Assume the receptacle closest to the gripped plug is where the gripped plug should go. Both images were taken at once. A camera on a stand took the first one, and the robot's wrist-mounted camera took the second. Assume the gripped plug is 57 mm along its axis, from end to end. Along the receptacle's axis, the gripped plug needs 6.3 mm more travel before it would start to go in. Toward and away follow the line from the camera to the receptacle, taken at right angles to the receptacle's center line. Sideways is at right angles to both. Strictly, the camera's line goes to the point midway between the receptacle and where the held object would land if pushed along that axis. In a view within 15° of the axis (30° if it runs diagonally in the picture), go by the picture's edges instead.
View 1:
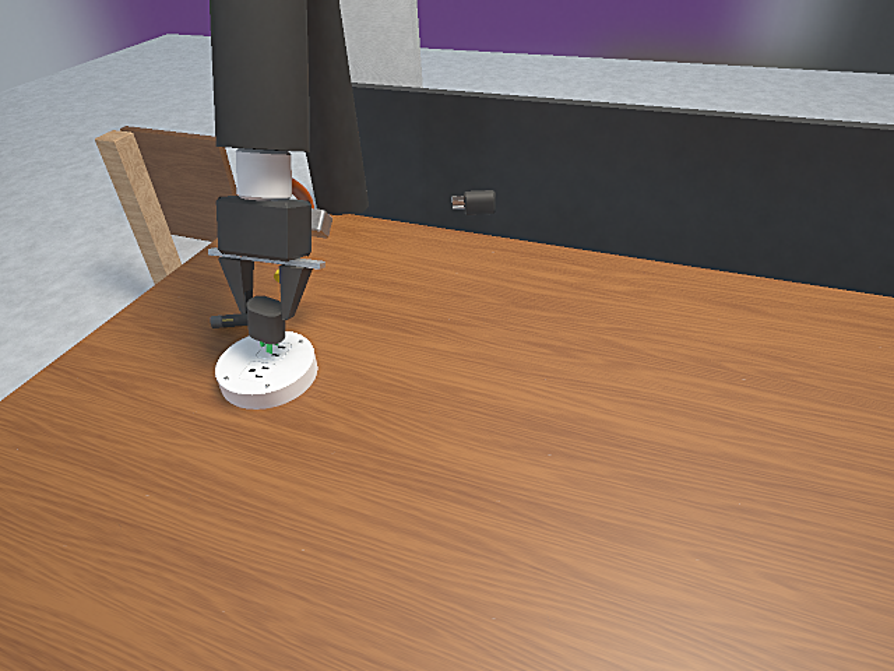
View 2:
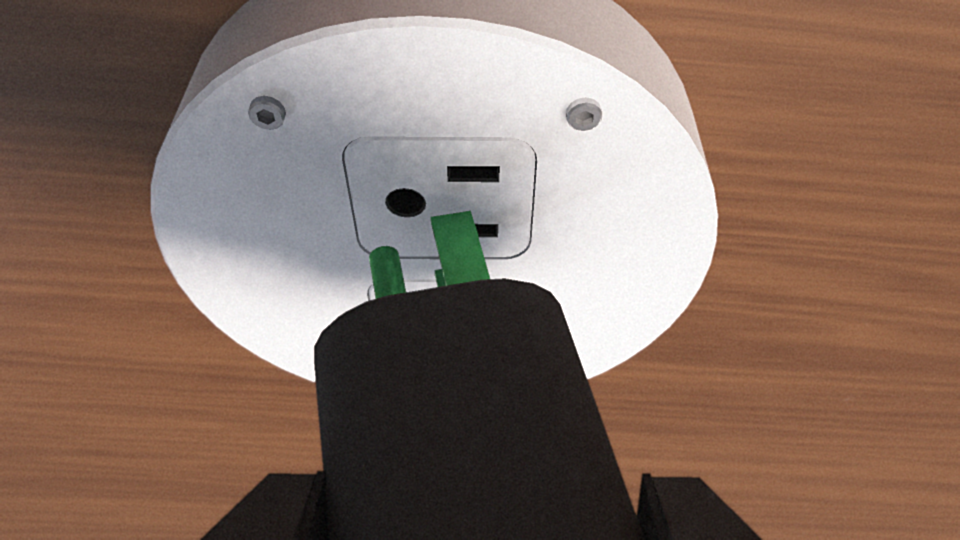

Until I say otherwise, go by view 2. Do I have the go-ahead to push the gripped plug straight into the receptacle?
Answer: Not yet. Swing the gripped plug's rear end 13 degrees left, pivoting on its tip. Move the gripped plug 3.0 mm right and 4.1 mm to the near side. Then slide it straight in.
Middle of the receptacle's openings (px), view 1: (274, 350)
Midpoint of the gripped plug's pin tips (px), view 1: (267, 347)
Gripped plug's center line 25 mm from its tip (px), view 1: (267, 329)
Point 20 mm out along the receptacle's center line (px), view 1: (269, 335)
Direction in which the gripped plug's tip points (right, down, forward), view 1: [-0.17, 0.73, 0.67]
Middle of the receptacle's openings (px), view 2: (442, 203)
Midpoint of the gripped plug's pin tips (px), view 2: (420, 247)
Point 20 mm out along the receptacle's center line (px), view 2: (436, 300)
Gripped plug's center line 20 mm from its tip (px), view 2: (442, 349)
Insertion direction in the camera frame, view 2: [0.01, -0.76, 0.65]
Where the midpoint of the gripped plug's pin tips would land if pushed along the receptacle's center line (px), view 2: (422, 219)
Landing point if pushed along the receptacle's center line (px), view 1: (269, 352)
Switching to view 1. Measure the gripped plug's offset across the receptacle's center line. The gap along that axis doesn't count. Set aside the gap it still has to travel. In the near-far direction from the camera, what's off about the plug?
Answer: It's too near the camera.
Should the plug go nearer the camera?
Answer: No
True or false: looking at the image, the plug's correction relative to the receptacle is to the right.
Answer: True
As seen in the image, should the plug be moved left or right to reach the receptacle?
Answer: Right
